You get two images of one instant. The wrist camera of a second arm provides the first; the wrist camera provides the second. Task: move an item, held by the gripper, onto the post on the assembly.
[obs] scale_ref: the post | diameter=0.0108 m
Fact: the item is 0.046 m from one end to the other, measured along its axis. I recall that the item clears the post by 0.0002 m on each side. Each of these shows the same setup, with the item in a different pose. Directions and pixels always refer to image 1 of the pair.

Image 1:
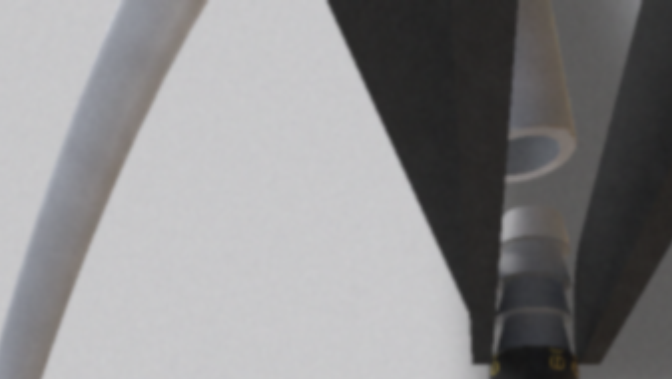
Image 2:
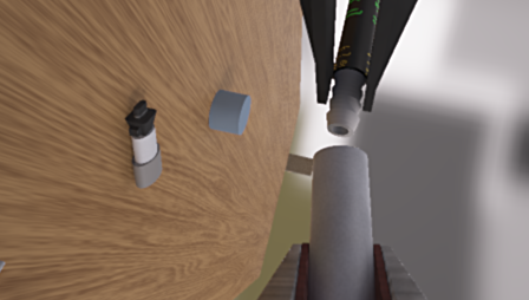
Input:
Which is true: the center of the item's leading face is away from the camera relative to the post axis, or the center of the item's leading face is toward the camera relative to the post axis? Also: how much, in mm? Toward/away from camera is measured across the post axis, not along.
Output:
toward, 1 mm
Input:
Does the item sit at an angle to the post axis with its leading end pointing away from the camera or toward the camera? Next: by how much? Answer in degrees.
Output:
away, 2.1°
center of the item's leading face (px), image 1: (522, 156)

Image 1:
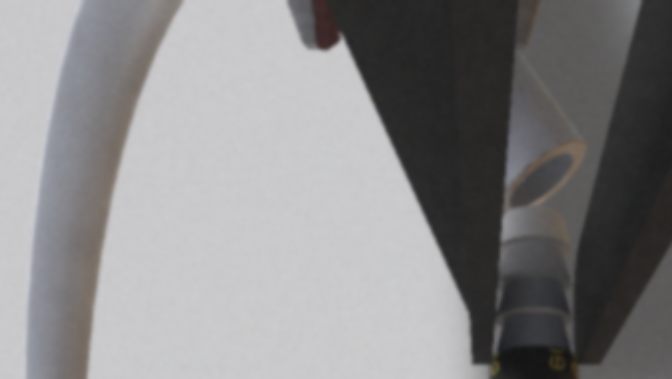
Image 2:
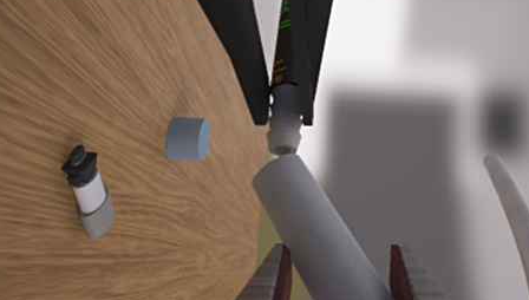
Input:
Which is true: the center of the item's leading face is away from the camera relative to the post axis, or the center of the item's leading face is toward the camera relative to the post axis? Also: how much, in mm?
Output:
away, 1 mm
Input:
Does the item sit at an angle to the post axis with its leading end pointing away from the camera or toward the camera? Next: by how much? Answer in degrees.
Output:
away, 3.6°
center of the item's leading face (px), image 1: (541, 181)
